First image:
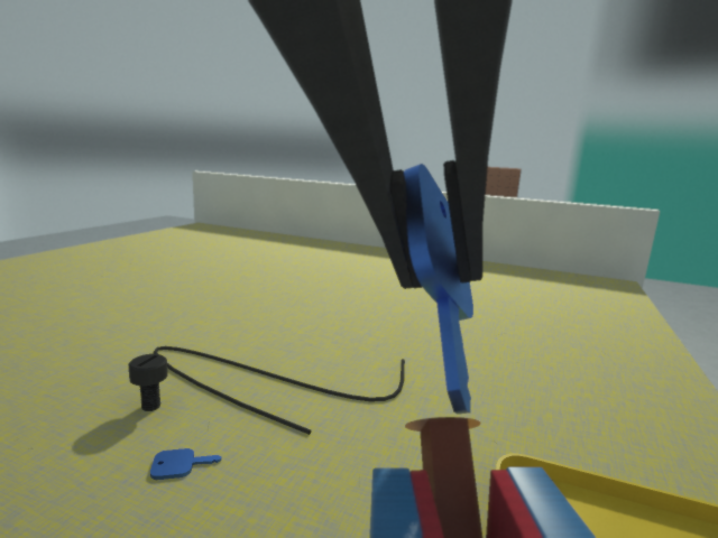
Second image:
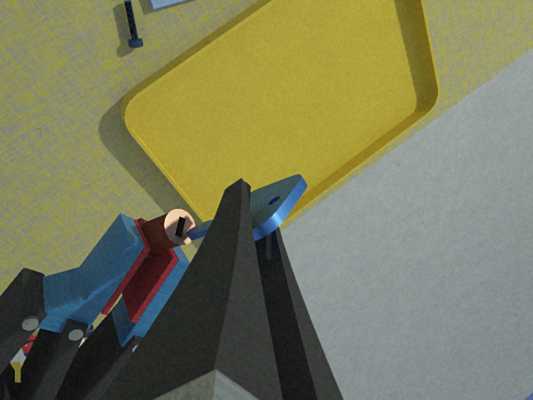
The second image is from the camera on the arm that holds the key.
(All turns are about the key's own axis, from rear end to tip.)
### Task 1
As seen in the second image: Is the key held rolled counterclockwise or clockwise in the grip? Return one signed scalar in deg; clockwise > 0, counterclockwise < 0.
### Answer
13
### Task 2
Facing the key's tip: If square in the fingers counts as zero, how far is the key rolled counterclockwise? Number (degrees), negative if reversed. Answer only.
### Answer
13
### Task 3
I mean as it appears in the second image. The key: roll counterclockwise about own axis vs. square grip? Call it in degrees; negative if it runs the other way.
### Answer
-13
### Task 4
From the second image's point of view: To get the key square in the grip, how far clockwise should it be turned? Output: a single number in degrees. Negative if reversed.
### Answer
-13
